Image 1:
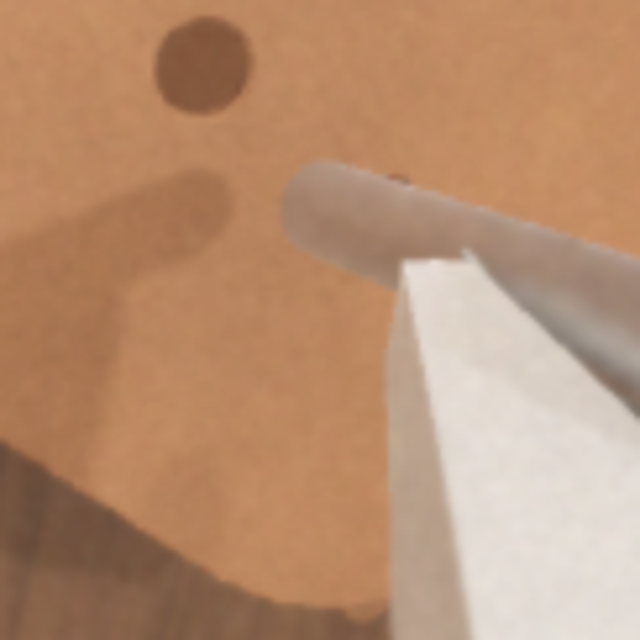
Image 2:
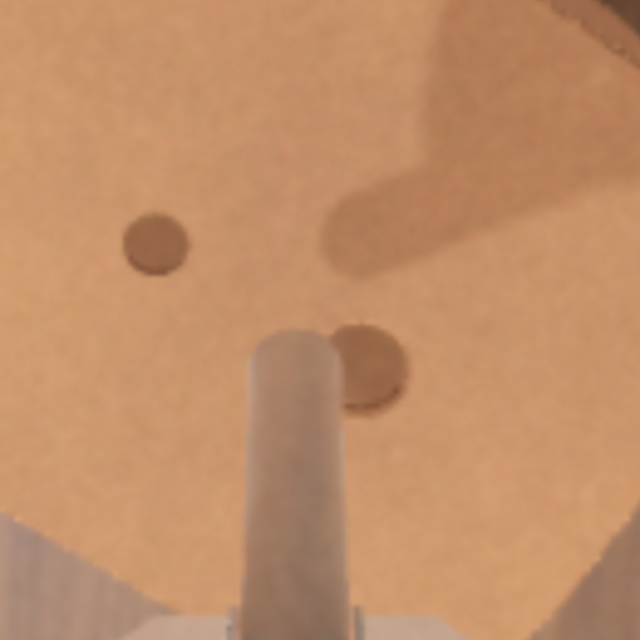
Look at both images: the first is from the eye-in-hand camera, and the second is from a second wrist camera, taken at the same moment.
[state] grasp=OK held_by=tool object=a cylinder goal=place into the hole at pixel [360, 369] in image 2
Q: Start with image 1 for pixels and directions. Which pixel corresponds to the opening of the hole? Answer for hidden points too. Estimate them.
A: (204, 71)
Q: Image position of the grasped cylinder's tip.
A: (324, 208)
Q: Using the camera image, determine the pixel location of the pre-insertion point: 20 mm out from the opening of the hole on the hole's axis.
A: (283, 153)
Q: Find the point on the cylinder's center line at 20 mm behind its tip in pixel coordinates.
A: (426, 247)
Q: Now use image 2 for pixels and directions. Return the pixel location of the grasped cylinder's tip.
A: (295, 367)
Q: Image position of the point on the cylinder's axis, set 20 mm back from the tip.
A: (295, 526)
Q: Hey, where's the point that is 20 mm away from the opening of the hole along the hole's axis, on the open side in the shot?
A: (367, 460)
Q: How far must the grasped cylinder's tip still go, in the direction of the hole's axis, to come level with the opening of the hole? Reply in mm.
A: 15.4 mm
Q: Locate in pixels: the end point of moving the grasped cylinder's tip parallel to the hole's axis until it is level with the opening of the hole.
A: (296, 305)
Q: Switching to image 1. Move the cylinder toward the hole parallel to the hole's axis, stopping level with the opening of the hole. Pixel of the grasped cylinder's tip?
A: (262, 141)
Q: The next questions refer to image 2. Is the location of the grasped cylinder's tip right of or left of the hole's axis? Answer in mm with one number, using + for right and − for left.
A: -5.1
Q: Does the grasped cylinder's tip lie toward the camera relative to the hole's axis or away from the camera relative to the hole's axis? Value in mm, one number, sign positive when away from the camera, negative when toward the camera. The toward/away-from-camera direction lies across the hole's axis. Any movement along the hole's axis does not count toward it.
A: -5.7
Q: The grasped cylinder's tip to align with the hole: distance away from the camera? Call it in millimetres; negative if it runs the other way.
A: +5.7
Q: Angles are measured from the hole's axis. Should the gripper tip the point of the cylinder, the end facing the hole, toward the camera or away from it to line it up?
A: Away from it
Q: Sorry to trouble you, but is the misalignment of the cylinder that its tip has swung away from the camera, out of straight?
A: No
